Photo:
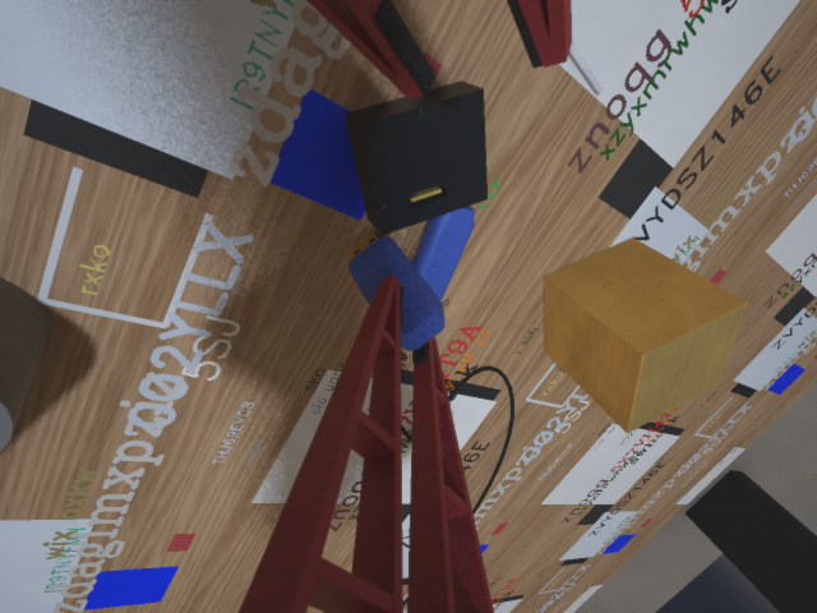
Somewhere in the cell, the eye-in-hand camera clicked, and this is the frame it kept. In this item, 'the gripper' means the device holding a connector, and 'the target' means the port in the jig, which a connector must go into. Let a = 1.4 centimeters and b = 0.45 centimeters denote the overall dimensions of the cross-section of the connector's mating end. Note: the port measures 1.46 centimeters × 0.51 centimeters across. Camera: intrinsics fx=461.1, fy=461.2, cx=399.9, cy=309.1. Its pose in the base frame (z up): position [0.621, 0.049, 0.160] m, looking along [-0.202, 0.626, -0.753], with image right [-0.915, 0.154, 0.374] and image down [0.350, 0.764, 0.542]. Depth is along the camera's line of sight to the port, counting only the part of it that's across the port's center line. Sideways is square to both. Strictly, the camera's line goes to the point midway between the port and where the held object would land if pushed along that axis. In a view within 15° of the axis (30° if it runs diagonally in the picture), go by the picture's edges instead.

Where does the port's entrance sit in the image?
(427, 196)
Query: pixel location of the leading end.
(364, 244)
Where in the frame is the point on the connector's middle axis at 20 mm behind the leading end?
(385, 275)
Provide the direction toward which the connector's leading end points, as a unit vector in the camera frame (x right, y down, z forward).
[-0.38, -0.58, 0.72]
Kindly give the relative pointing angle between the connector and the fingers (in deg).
23.3
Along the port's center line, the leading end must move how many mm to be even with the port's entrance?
0.4 mm
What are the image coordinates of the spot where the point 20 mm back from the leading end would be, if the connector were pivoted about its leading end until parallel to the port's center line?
(384, 272)
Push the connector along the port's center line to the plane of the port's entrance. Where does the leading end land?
(363, 243)
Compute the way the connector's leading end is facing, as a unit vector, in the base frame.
[0.00, -0.06, -1.00]
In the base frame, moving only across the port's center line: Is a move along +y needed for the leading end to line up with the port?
no
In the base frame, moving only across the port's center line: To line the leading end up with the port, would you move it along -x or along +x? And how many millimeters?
25.1 mm -x
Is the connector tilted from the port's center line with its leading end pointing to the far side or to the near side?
near side
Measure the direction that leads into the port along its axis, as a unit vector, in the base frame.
[0.00, 0.00, -1.00]
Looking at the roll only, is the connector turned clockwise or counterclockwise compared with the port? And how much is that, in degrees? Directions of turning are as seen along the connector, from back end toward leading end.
22.3 degrees counterclockwise
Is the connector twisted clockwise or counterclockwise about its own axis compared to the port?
counterclockwise
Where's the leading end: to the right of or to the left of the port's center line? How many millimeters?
26.4 mm left
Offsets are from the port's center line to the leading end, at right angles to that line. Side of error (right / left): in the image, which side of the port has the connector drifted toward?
Left
